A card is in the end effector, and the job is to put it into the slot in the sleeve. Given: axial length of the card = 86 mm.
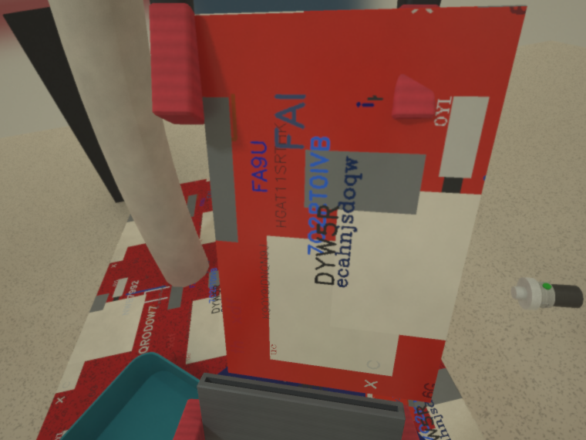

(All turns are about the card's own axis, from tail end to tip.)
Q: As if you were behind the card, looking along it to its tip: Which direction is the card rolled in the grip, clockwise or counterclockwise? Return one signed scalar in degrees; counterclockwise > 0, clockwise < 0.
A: -8
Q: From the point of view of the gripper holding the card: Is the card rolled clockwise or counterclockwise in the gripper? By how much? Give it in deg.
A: Clockwise, 8 deg
